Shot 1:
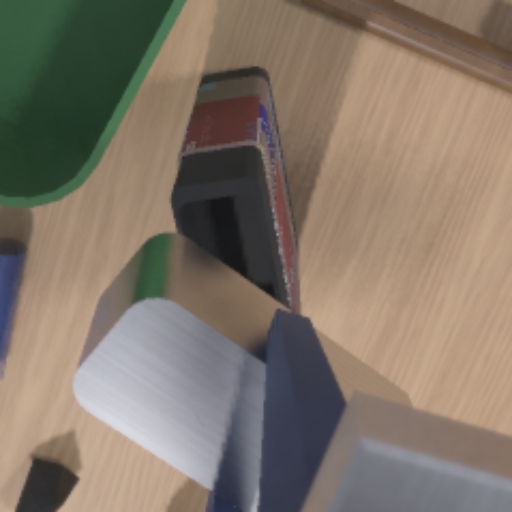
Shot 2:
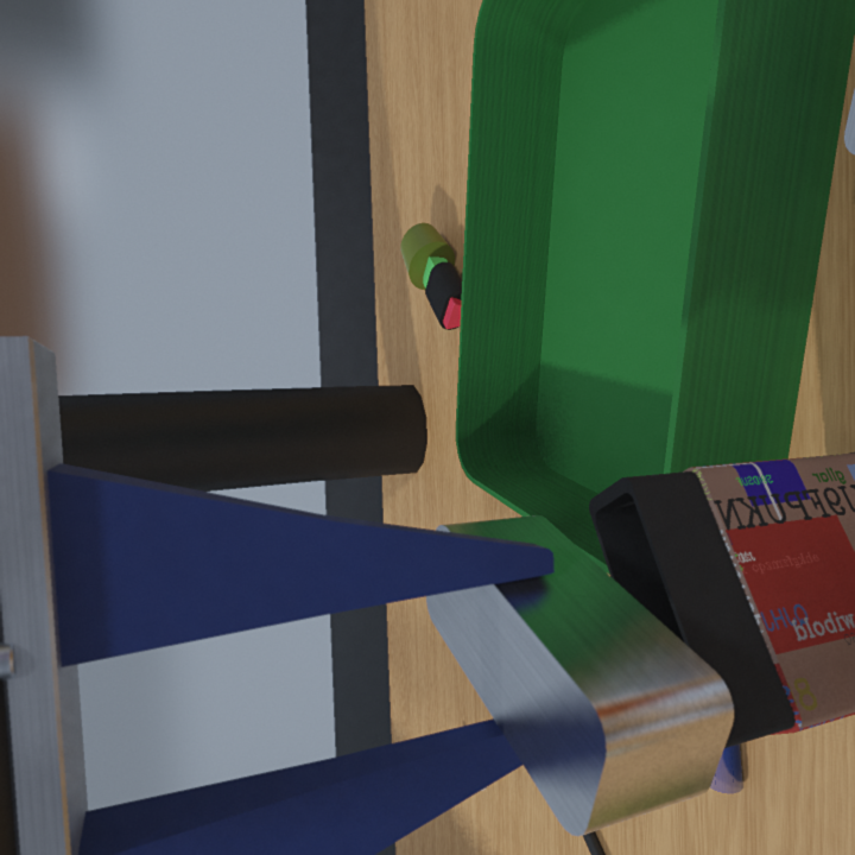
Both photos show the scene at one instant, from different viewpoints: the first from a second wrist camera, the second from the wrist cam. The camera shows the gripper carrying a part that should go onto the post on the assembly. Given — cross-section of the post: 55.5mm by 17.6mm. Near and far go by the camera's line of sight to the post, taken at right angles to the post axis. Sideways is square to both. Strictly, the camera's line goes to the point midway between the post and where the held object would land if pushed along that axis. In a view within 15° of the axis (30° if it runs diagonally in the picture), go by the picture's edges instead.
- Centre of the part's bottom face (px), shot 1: (258, 360)
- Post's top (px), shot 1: (238, 309)
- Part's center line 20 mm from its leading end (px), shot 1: (259, 426)
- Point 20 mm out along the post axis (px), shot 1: (234, 364)
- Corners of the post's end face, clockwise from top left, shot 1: (167, 189), (258, 175), (303, 420), (220, 431)
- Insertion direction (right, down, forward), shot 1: [0.02, -0.31, 0.95]
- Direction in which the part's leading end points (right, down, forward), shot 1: [-0.01, -0.31, 0.95]
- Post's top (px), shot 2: (647, 609)
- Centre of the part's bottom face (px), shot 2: (603, 632)
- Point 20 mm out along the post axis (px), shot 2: (567, 624)
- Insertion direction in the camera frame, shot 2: [0.93, -0.05, 0.37]
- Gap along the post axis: 14.7 mm
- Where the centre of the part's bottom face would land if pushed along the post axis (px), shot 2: (663, 621)
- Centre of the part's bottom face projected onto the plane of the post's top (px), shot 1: (259, 320)
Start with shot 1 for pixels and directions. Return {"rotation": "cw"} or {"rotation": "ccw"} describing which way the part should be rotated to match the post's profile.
{"rotation": "cw"}
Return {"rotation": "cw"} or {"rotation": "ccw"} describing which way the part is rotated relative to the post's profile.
{"rotation": "ccw"}
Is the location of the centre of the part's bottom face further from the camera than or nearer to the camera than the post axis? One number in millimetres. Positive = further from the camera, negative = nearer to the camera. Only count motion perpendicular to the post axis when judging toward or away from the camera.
2.2
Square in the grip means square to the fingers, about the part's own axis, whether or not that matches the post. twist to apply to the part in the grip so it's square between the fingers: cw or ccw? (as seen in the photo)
ccw
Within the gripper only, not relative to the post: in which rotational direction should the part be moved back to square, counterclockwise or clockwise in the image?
Counterclockwise
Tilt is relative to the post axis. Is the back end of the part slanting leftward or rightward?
It slants rightward.
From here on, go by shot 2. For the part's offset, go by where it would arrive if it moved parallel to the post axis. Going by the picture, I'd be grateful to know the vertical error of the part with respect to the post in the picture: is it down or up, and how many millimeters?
Down, 2.8 mm
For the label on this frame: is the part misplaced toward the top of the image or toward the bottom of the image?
Bottom
